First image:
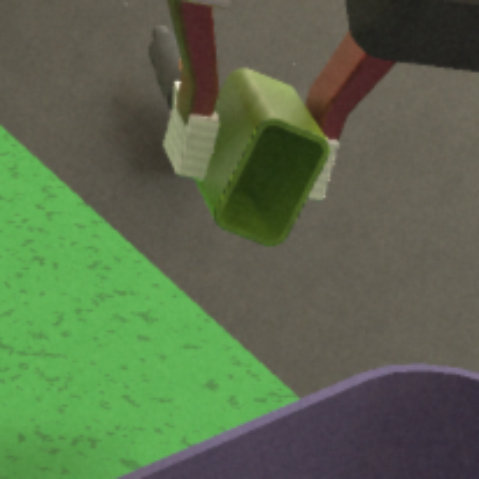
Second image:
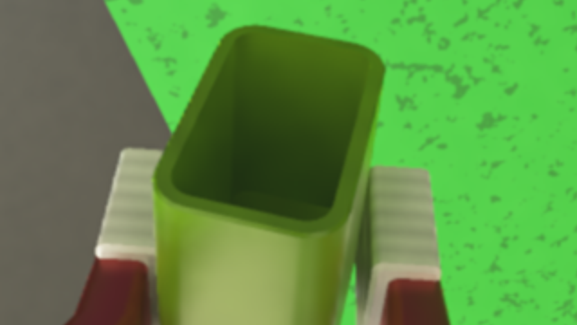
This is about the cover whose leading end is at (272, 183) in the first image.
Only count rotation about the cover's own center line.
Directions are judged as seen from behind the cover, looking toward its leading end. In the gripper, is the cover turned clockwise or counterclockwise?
Counterclockwise
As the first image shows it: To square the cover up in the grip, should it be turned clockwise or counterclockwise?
Counterclockwise
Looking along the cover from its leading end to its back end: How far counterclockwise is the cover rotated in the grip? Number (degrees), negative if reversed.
-11
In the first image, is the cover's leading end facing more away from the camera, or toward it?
Toward
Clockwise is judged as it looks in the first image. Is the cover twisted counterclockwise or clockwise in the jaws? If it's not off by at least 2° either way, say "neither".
Clockwise
